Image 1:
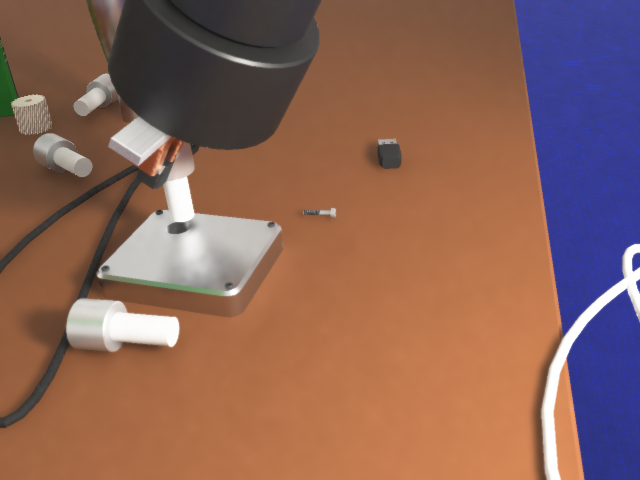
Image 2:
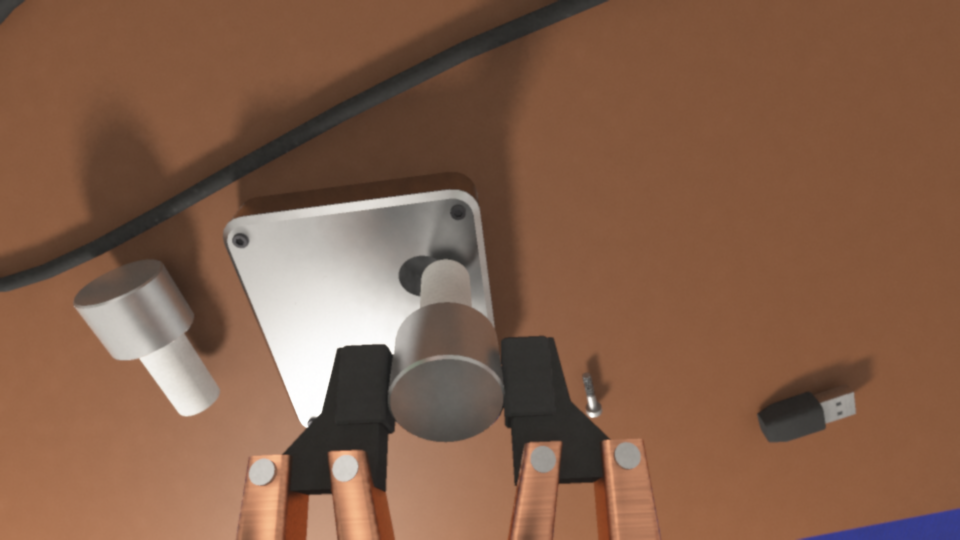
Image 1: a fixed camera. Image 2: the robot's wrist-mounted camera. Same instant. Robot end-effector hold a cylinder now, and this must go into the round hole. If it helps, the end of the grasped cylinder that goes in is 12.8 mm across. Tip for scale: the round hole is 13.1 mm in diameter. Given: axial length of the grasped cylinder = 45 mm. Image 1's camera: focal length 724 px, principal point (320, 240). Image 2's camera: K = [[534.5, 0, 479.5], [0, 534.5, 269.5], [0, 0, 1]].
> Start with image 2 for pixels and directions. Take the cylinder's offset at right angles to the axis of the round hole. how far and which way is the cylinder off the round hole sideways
6.2 mm right

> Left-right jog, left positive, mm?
6.2 mm

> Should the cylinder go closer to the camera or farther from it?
Farther

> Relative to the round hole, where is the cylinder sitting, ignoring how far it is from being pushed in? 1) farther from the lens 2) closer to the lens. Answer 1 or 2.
2

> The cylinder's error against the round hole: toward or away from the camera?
Toward
